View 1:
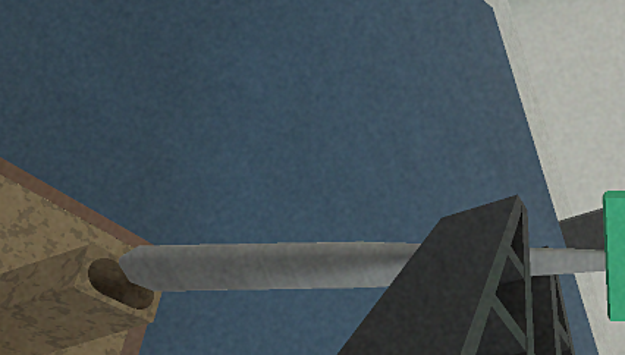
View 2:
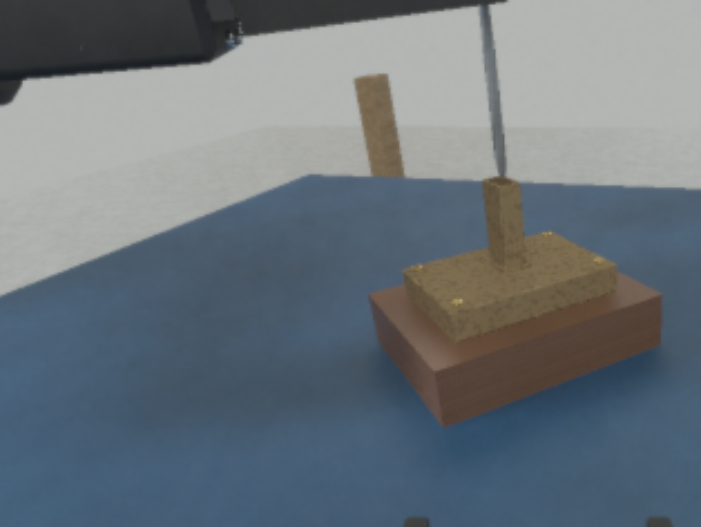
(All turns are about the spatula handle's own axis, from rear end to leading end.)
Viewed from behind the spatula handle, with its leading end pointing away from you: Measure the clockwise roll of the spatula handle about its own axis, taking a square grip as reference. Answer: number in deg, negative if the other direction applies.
11.7
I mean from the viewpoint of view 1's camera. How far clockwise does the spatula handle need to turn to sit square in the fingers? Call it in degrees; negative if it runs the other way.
-11.7
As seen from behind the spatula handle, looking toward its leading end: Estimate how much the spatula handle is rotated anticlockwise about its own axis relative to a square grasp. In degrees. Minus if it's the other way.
-11.7
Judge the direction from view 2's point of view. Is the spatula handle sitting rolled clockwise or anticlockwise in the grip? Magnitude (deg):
clockwise, 11.7 deg
